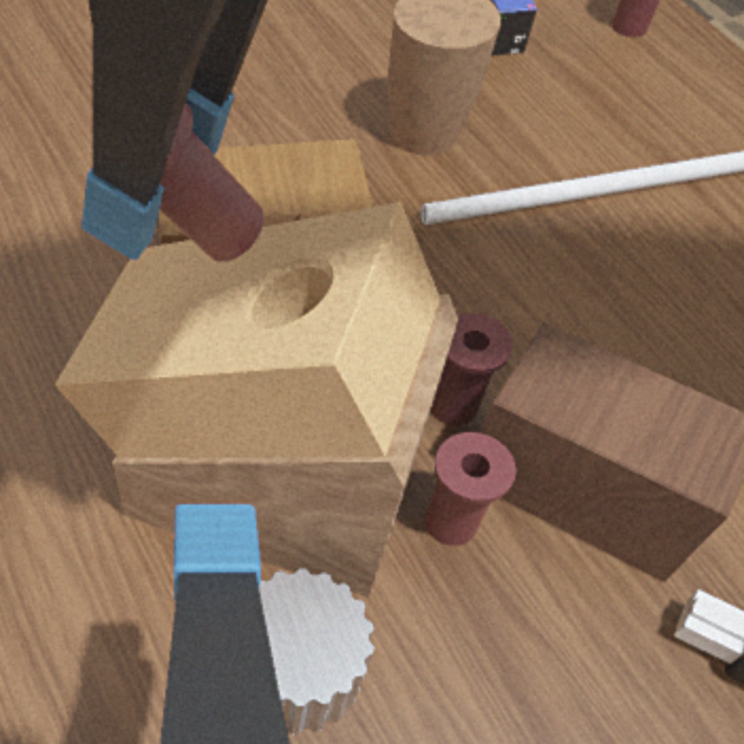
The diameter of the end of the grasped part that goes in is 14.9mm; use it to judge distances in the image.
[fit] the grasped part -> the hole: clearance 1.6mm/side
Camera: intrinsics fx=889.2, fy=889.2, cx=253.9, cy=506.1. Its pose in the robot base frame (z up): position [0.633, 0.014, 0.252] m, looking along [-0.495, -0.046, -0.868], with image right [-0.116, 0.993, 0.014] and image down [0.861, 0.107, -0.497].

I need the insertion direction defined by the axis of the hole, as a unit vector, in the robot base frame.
[0.11, 0.47, -0.88]

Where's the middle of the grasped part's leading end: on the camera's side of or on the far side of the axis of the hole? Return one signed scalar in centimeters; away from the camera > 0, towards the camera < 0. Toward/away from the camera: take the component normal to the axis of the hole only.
1.15

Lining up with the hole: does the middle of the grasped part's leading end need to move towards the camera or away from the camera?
towards

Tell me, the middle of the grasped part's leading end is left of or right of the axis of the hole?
left

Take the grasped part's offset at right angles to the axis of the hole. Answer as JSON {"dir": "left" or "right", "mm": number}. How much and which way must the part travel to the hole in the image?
{"dir": "right", "mm": 3.3}

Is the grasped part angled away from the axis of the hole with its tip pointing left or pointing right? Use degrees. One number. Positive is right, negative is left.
12

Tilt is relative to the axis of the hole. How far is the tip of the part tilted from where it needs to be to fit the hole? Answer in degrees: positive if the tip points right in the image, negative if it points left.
+12°

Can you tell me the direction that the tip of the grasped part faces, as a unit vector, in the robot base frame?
[-0.16, 0.54, -0.82]

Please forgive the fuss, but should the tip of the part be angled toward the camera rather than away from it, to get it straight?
Yes

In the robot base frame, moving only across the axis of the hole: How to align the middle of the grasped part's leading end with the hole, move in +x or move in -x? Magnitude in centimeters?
+x, 0.87 cm
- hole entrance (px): [287, 292]
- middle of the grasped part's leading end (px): [234, 230]
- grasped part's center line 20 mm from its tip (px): [175, 171]
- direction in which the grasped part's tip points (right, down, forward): [0.55, 0.33, 0.77]
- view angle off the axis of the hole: 57 degrees
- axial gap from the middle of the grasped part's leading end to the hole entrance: 1.22 cm
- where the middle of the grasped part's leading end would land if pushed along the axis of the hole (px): [259, 274]
